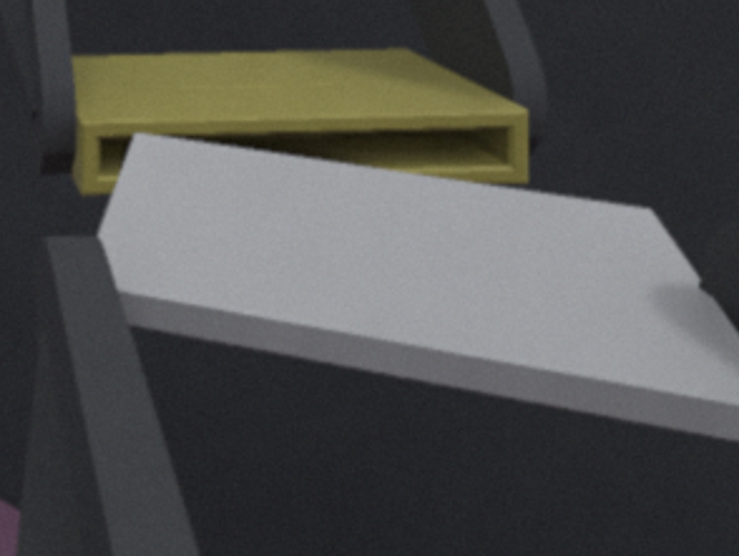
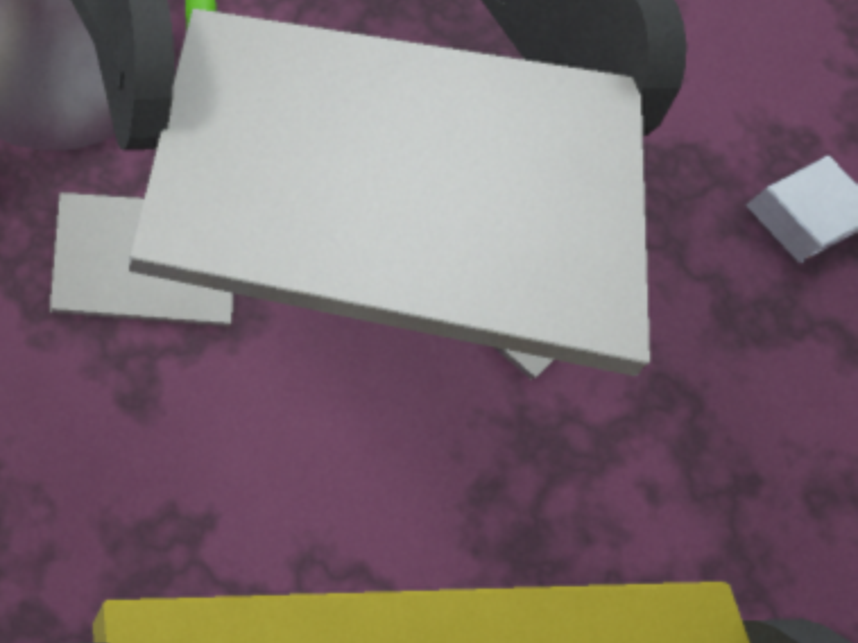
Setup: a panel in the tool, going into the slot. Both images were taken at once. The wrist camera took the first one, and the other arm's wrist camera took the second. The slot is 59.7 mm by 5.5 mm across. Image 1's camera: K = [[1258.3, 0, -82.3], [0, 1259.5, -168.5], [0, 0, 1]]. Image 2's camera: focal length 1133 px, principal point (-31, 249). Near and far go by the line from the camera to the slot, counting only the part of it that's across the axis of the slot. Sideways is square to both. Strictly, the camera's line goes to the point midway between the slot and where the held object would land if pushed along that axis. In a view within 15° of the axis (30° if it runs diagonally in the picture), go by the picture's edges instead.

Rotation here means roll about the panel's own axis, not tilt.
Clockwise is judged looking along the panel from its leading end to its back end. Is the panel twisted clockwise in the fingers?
no
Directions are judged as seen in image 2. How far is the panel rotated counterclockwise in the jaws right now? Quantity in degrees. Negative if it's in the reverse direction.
4.1
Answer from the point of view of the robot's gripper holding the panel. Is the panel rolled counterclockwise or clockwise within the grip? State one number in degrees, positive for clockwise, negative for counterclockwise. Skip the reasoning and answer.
4.1
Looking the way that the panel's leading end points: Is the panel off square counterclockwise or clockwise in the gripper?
clockwise
